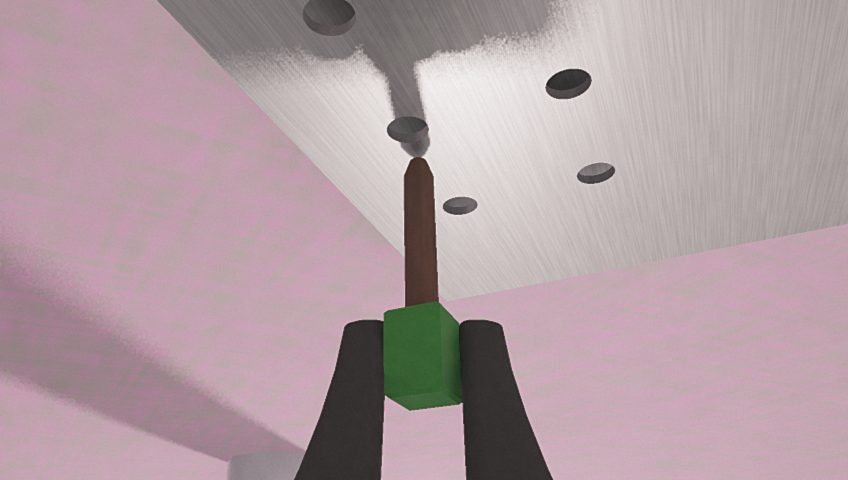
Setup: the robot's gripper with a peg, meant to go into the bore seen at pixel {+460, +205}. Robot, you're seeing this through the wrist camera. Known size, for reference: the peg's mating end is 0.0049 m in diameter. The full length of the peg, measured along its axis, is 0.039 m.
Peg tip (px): (418, 162)
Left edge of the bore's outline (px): (442, 207)
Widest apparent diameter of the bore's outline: 35 px
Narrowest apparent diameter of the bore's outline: 18 px
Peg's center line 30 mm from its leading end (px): (422, 338)
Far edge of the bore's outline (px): (460, 214)
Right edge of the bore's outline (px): (477, 204)
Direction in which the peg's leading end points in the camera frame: [-0.02, -0.88, 0.48]
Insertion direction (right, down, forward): [-0.04, -0.88, 0.48]
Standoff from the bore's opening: 1.2 mm
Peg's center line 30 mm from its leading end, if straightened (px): (426, 337)
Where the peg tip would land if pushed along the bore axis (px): (417, 156)
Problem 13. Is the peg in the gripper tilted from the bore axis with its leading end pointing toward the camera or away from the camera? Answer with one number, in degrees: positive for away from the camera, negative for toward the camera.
0
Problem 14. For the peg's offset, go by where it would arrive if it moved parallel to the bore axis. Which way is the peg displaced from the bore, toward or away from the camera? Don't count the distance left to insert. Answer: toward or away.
toward
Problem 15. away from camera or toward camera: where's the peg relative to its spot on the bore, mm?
toward camera, 16.4 mm
